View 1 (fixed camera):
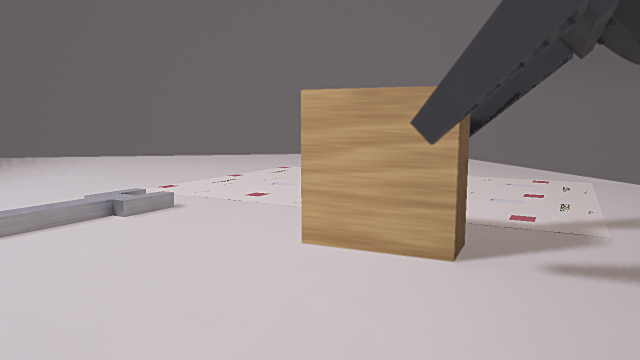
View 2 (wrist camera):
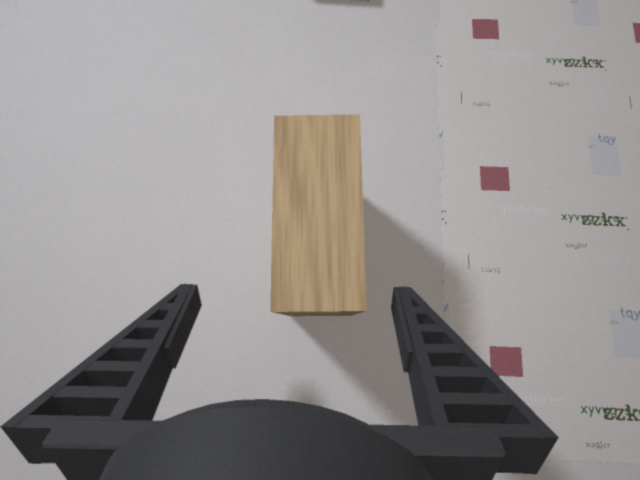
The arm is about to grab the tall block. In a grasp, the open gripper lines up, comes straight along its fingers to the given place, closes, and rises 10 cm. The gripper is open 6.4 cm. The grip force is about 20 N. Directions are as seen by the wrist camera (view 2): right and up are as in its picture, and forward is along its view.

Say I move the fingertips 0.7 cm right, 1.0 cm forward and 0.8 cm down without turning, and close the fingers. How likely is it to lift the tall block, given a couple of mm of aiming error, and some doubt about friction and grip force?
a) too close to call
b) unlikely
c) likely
a
